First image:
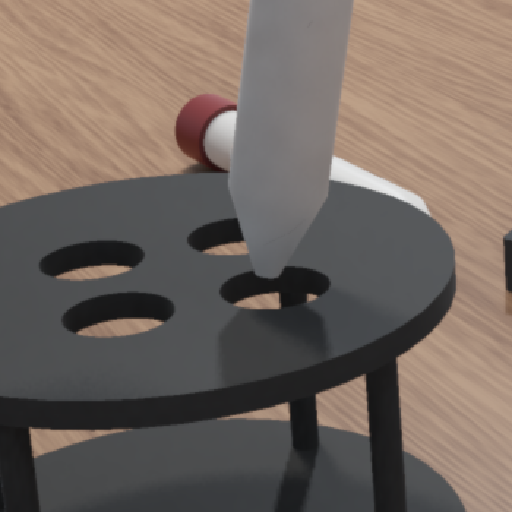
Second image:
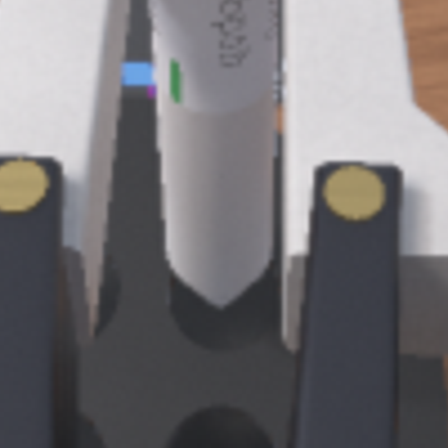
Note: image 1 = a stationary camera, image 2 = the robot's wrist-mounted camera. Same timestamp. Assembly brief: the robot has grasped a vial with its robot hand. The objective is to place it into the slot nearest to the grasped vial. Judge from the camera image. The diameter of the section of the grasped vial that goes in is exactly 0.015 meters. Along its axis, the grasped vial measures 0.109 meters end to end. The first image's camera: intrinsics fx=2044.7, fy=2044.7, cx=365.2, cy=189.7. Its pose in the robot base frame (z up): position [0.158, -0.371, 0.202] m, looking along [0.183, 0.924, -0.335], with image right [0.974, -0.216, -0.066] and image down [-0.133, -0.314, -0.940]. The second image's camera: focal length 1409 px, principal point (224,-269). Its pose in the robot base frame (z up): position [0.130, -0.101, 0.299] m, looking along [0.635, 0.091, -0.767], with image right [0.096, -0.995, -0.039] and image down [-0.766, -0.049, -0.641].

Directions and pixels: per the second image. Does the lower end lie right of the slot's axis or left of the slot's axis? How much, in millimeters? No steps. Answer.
0.7 mm left

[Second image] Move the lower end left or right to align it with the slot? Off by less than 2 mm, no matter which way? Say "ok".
ok

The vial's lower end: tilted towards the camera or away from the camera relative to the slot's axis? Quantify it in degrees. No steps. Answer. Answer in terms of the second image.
11 degrees towards

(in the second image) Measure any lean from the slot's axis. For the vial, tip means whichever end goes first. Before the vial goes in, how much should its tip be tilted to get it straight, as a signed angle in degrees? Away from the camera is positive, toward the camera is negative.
+11°

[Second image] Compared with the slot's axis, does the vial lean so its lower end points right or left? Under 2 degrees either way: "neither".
Left

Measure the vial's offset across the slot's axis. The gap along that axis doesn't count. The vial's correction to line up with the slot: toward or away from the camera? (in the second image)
Away
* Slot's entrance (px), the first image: (274,287)
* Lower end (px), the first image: (267,273)
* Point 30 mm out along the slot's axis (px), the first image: (258,98)
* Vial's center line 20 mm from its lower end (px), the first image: (282,148)
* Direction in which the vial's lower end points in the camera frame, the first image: [-0.13, 0.94, 0.30]
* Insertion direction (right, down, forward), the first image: [0.07, 0.94, 0.33]
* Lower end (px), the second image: (220,294)
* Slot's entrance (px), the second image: (224,292)
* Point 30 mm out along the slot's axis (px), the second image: (216,216)
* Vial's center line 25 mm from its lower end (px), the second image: (218,196)
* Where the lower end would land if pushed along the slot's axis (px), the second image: (221,299)
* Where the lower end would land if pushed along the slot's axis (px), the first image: (268,286)
